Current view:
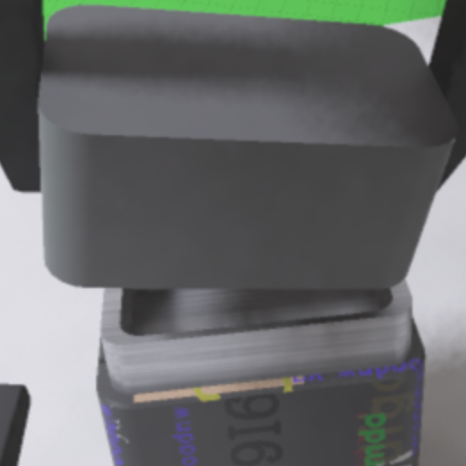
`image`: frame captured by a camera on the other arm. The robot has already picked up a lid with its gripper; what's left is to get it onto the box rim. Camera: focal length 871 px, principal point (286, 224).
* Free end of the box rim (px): (253, 277)
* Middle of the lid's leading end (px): (227, 216)
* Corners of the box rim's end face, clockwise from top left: (108, 245), (383, 217), (418, 313), (98, 347)
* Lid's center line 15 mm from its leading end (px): (238, 144)
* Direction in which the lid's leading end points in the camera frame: [-0.16, 0.75, 0.65]
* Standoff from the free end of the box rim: 15 mm
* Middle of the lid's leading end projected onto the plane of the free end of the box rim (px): (234, 286)
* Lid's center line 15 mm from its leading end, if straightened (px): (220, 138)
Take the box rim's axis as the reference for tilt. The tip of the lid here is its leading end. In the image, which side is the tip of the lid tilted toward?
Left
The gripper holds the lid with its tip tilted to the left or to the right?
The tip is tilted to the left.
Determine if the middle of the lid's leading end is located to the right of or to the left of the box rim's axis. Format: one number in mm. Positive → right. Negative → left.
-4
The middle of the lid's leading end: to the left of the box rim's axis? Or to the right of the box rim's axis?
Left
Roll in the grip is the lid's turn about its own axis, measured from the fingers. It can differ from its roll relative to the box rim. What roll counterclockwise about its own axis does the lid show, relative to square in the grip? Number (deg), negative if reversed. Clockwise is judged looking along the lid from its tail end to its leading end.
0
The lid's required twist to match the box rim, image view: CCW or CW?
CW
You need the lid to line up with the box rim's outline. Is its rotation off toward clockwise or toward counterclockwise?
It's off toward counterclockwise.
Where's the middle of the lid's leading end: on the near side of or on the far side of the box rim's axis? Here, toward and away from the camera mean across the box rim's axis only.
Near side
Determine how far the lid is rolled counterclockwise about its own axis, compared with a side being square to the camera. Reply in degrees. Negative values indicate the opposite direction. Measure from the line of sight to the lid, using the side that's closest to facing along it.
+11
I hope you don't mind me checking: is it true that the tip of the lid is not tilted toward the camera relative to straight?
Yes
